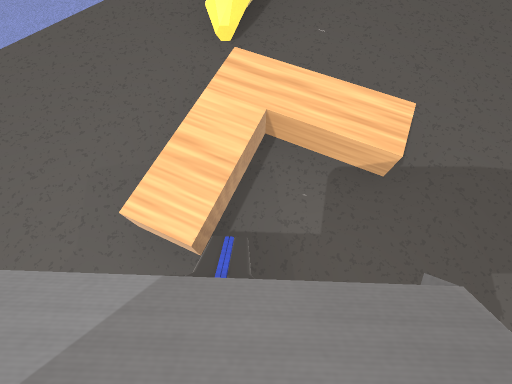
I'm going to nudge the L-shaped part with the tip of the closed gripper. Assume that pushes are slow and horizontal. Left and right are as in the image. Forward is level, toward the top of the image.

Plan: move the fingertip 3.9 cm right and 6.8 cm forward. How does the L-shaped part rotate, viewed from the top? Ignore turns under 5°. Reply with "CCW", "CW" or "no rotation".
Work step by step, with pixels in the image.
The push goes from [229, 248] to [319, 102].
In the image, it goes mostly up.
The center of mass is at [265, 132].
The push's line passes right of the center of mass.
Pushing up, right of the center of mass, turns it counterclockwise.
Answer: CCW
